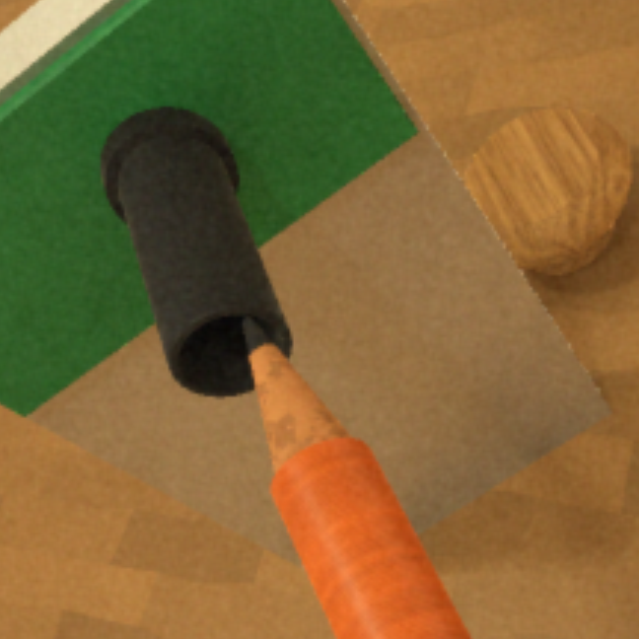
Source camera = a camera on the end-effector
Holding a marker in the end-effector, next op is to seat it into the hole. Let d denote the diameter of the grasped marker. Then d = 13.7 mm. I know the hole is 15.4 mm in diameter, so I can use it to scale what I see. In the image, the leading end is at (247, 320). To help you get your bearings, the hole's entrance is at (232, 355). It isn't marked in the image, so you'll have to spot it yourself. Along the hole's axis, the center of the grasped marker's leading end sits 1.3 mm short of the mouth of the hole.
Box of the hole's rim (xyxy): [178, 314, 283, 392]
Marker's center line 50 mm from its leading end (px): (392, 615)
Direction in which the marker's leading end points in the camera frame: [-0.44, -0.77, 0.46]
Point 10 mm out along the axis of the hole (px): (248, 403)
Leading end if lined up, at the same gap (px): (234, 361)
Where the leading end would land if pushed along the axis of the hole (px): (244, 314)

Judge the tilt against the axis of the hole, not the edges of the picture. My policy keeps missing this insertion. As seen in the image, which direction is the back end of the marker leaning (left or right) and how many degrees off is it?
Right, 5 degrees

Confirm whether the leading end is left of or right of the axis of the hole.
Right

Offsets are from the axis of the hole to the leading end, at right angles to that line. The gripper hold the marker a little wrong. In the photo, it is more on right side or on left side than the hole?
Right side

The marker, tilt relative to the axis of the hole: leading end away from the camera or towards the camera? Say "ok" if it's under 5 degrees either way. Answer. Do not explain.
ok

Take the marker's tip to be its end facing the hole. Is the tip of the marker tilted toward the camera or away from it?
toward

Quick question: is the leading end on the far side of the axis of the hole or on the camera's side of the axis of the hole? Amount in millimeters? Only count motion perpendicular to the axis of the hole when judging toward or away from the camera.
Camera's side, 6.9 mm

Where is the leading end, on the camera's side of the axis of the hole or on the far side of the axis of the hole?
Camera's side
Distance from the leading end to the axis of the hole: 7.8 mm
